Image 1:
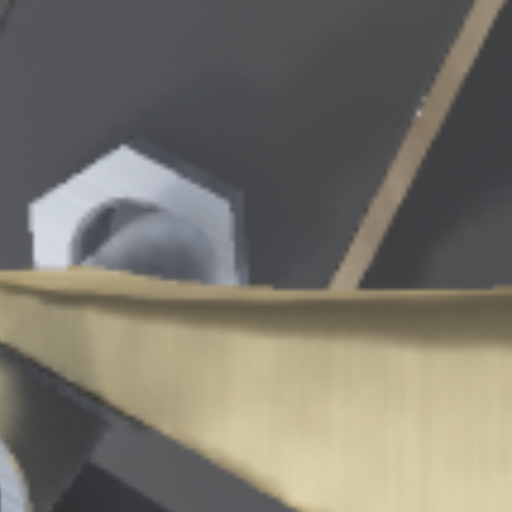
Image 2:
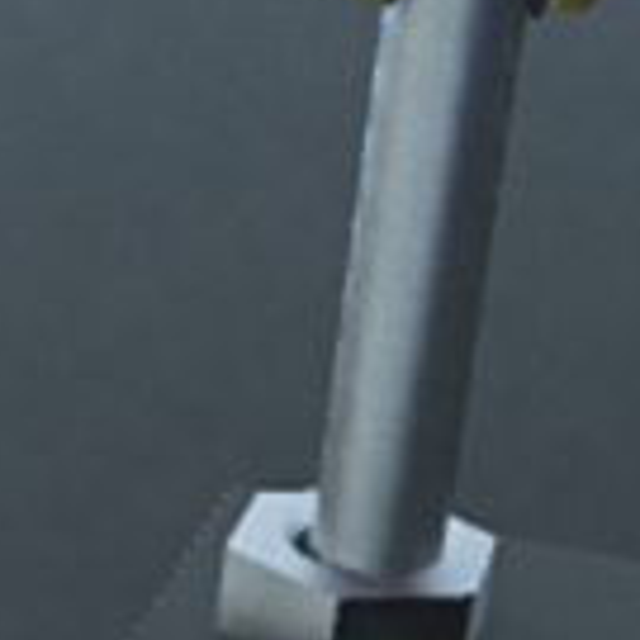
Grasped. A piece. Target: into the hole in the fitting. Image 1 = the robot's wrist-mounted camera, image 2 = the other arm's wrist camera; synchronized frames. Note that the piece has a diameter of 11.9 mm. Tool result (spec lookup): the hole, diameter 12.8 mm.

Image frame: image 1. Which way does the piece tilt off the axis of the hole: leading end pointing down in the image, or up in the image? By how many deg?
Up, 1°
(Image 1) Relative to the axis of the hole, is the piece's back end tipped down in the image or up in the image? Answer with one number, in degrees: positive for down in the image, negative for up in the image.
1
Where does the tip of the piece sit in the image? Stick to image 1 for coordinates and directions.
(163, 266)
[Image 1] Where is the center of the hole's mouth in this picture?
(132, 262)
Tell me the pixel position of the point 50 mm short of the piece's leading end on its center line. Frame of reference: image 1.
(57, 382)
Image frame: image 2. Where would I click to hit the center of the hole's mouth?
(364, 542)
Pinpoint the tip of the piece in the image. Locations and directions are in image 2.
(377, 545)
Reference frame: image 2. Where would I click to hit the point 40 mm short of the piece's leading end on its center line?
(439, 120)
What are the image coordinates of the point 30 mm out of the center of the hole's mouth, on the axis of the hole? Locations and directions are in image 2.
(412, 231)
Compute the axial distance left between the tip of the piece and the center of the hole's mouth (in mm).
1.3 mm
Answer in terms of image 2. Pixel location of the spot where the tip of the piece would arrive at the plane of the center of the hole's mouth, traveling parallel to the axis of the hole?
(375, 559)
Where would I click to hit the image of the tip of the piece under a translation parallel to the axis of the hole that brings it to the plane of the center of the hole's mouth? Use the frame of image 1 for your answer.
(165, 264)
